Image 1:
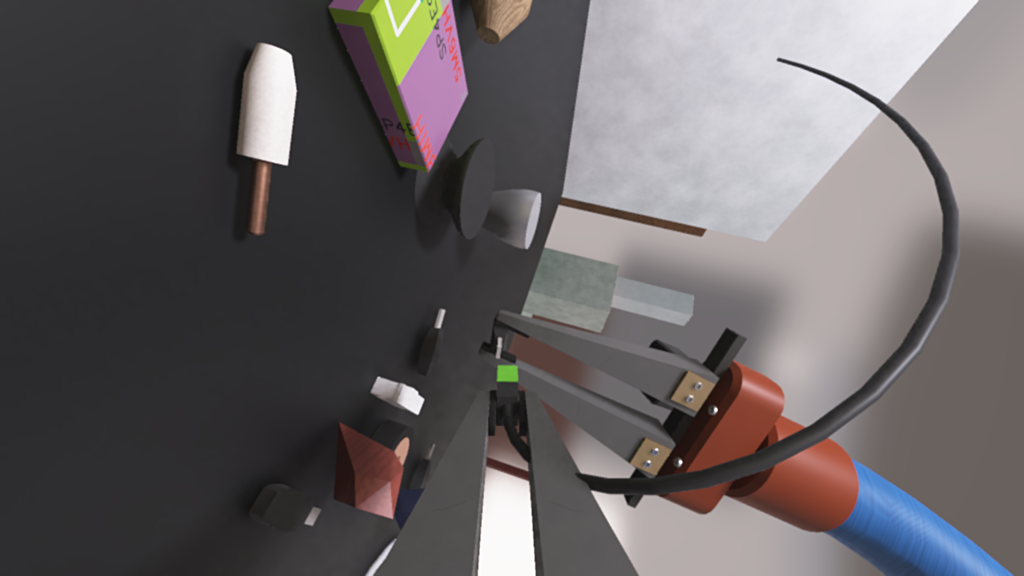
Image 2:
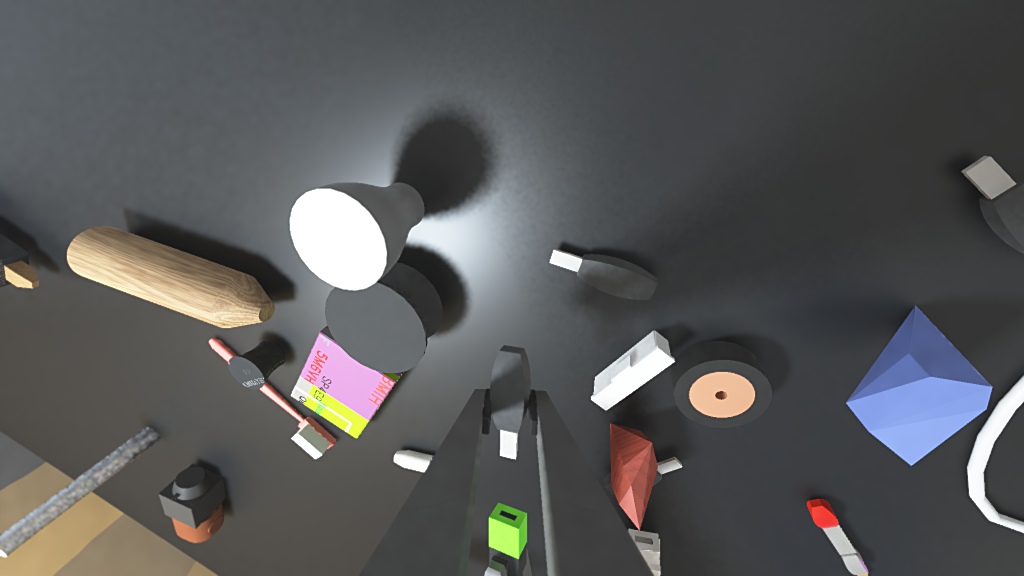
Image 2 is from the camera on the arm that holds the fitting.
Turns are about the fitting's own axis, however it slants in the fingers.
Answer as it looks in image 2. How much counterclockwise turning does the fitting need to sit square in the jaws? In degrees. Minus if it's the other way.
17
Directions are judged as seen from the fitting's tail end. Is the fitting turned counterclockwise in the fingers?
No
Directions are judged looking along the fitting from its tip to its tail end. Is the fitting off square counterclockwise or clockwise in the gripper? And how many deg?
17° counterclockwise
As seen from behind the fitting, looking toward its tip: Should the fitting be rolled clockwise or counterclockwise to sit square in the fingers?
Counterclockwise
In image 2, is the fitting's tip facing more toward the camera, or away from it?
Away
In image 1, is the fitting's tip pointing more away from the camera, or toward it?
Toward
